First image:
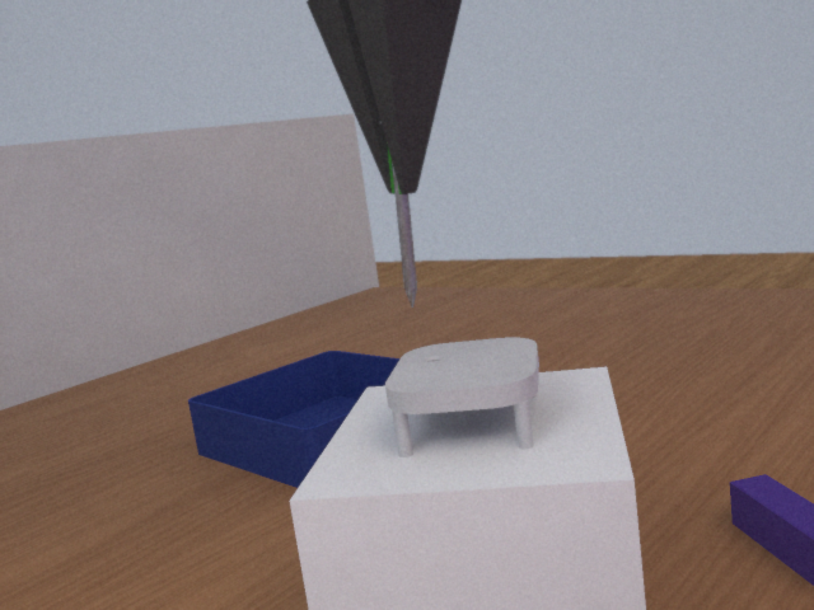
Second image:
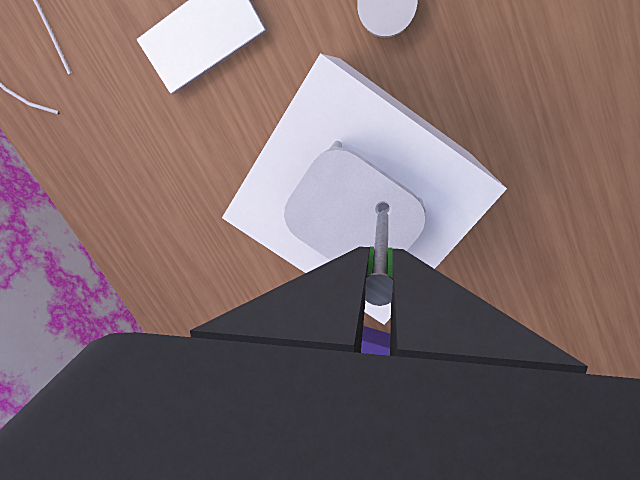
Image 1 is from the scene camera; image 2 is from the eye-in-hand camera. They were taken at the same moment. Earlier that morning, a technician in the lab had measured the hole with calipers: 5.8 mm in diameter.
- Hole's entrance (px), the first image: x=433, y=358
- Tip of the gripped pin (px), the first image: x=412, y=307
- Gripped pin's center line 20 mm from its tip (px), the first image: x=407, y=252
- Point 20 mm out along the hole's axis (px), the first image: x=426, y=306
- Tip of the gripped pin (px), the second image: x=383, y=211
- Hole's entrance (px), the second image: x=383, y=209
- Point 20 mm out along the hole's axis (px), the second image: x=383, y=222
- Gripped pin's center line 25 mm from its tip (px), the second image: x=381, y=233
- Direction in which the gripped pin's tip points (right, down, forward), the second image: [0.15, -0.40, 0.90]
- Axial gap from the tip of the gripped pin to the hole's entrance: 21 mm
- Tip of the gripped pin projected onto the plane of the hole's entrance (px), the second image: x=383, y=197
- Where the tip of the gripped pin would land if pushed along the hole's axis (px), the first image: x=420, y=362
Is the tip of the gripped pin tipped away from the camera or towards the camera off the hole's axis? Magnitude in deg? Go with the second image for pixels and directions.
2° towards
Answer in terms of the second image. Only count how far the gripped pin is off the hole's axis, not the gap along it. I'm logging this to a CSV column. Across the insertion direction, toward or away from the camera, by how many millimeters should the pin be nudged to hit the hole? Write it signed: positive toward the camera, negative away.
-6
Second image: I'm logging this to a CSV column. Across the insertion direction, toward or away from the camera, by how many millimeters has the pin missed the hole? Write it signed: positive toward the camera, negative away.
6
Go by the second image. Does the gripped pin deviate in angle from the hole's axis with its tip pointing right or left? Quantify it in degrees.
1° right
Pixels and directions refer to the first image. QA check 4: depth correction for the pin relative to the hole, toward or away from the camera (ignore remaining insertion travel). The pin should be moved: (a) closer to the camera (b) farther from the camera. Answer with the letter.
b
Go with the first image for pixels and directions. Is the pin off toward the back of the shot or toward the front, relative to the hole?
Toward the front
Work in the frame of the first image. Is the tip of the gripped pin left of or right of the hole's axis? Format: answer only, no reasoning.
Left
